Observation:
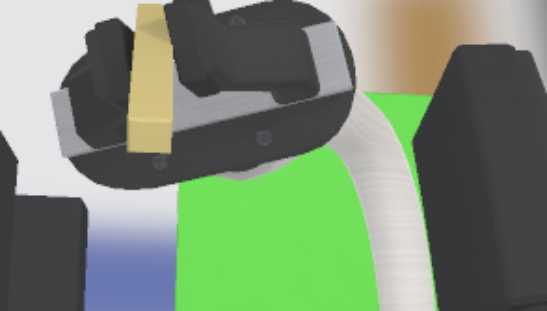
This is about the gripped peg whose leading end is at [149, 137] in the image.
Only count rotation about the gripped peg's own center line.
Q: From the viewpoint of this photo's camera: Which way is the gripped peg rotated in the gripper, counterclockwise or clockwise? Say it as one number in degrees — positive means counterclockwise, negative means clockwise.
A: -20
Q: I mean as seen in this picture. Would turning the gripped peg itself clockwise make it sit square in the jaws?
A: No
